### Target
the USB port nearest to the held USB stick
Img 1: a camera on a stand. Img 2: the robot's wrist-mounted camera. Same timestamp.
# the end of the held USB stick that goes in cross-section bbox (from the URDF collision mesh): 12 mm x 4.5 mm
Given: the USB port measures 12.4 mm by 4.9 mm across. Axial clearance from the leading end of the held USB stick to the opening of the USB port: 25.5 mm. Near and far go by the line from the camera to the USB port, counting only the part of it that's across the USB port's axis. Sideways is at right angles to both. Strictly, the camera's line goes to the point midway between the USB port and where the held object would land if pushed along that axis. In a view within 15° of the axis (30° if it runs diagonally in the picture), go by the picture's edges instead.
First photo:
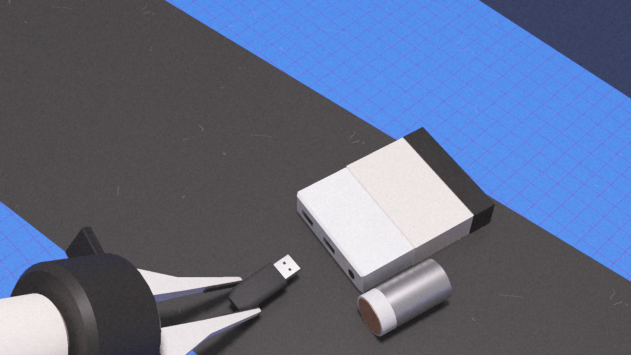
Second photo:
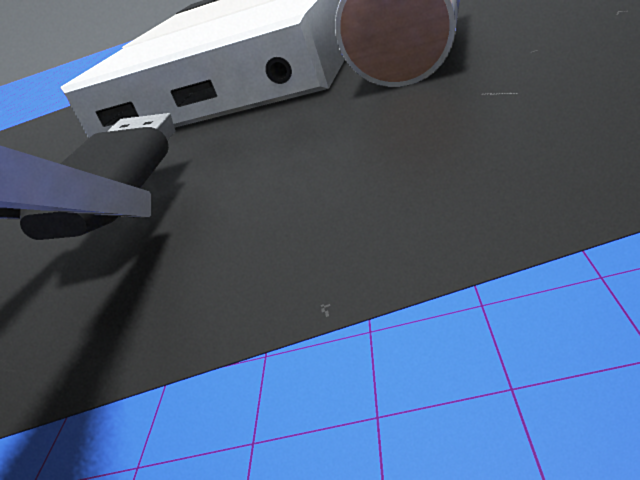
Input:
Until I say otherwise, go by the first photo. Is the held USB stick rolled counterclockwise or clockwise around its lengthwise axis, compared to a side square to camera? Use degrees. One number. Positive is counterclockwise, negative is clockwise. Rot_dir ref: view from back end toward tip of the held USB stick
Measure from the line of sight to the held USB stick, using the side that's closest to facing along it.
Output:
17

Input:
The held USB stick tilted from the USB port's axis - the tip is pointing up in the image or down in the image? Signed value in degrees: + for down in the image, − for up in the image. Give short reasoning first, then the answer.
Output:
Tip at [294, 262]
30 mm back along its center line: [254, 289]
If it were straight, that would be at [251, 285]
The difference has a component of 5.4 px down in the image
At about 1.69 px/mm, that's 5.4 / 1.69 = 3.2 mm
Its back end leans asin(3.2 / 30) = 6° that way, so its tip points up in the image
Answer: -6

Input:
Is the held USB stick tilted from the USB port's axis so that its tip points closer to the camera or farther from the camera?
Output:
Farther

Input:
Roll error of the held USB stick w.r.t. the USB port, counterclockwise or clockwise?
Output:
Clockwise
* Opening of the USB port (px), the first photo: [329, 245]
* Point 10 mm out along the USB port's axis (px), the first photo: [315, 252]
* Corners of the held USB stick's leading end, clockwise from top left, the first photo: [288, 254], [300, 268], [299, 271], [287, 257]
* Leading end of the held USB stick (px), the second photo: [148, 125]
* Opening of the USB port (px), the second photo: [193, 93]
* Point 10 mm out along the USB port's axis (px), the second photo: [178, 107]
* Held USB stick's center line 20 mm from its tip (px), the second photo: [114, 160]
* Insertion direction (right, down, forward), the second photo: [0.20, -0.55, 0.81]
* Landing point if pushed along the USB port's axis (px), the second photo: [190, 86]
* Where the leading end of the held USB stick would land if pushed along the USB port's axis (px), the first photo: [329, 244]

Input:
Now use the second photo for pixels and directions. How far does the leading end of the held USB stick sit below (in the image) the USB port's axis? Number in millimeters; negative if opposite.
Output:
-1.7

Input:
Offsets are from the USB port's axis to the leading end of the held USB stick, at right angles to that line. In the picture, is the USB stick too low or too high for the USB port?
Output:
It's too high in the picture.
